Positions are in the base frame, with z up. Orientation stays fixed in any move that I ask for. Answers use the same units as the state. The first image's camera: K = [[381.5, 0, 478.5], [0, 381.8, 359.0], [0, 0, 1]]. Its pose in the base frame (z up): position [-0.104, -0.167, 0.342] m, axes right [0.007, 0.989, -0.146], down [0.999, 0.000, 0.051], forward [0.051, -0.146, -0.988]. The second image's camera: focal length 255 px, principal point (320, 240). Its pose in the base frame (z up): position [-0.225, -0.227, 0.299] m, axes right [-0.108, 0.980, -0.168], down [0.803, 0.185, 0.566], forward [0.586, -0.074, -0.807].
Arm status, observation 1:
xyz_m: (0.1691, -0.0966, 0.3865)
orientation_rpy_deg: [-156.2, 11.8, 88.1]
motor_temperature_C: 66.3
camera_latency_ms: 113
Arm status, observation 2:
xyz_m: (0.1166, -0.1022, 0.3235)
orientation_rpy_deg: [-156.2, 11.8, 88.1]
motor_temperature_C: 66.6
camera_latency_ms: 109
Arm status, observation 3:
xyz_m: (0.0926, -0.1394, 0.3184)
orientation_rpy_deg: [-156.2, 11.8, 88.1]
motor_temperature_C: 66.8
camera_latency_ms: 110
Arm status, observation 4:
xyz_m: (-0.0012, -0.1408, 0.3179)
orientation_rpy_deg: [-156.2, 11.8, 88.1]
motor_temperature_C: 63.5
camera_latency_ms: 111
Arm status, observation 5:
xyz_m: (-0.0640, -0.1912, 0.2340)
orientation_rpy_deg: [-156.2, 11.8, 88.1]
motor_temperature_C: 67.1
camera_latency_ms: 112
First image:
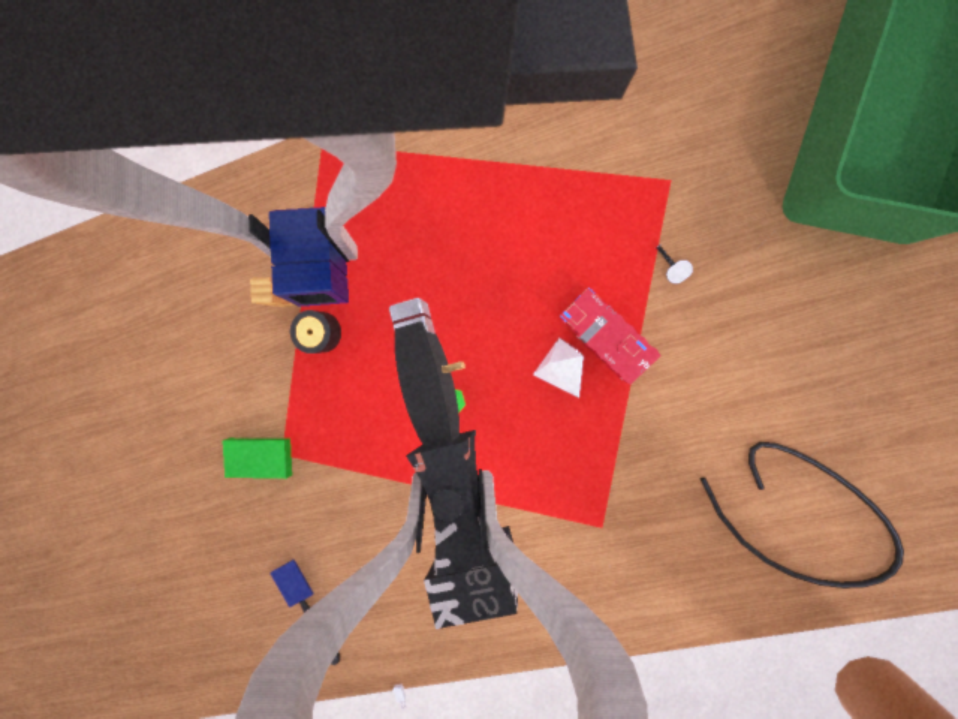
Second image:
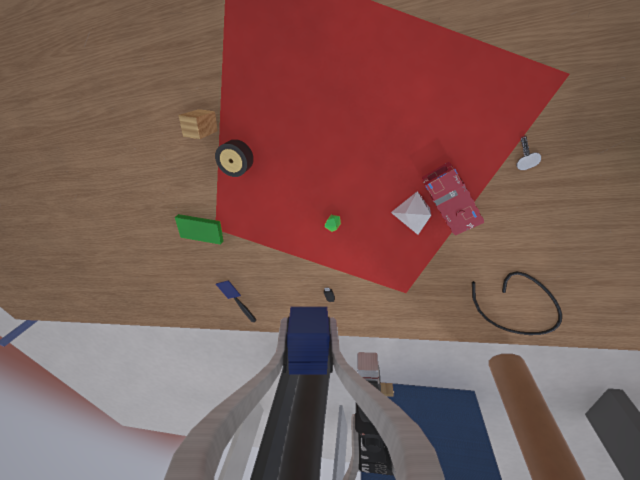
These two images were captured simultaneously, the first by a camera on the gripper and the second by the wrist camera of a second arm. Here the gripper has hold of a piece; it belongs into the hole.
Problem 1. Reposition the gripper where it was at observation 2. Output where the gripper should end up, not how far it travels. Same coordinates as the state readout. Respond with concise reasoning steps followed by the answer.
Now at (-0.0640, -0.1912, 0.2340)
Move by (0.1806, 0.0890, 0.0895)
x: -0.0640 + 0.1806 = 0.1166
y: -0.1912 + 0.0890 = -0.1022
z: 0.2340 + 0.0895 = 0.3235
=> (0.1166, -0.1022, 0.3235)
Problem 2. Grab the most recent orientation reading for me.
[-156.2, 11.8, 88.1]
